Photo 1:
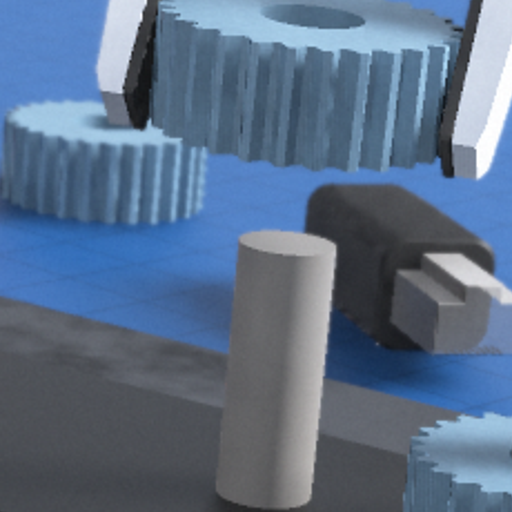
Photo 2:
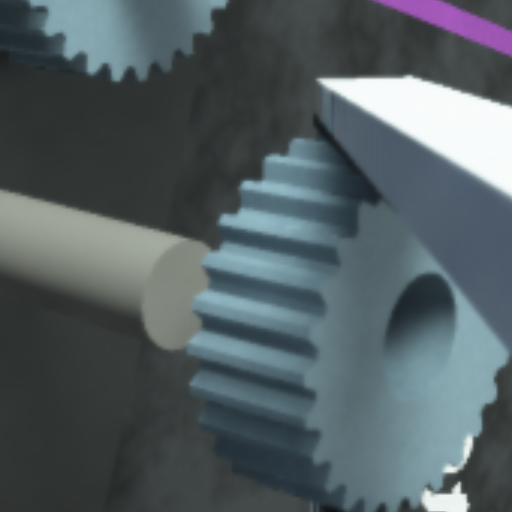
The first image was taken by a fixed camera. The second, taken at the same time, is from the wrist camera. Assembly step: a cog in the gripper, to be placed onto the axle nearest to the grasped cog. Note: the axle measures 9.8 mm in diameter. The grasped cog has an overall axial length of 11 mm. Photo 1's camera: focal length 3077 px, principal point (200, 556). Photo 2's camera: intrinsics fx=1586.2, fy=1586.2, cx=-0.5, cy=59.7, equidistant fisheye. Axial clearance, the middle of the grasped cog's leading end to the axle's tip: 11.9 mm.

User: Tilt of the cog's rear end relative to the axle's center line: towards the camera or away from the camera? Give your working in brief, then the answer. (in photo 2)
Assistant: If it were straight, the cog would be seen about 53° from end-on
It's seen about 54° from end-on
Its rear end leans 54 - 53 = 1° away from the camera, so its leading end points towards the camera
Final answer: away

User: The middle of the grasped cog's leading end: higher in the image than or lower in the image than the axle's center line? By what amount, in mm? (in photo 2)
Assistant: higher, 1.7 mm
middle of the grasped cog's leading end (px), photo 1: (299, 131)
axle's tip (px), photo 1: (287, 242)
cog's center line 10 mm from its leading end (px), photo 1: (310, 29)
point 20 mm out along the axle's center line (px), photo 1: (307, 43)
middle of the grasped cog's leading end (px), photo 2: (308, 310)
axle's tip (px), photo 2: (182, 295)
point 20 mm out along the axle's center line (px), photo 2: (364, 347)
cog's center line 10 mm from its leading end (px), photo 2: (407, 333)
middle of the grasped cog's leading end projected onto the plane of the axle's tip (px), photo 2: (204, 281)
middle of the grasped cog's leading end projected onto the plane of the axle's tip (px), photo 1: (288, 249)
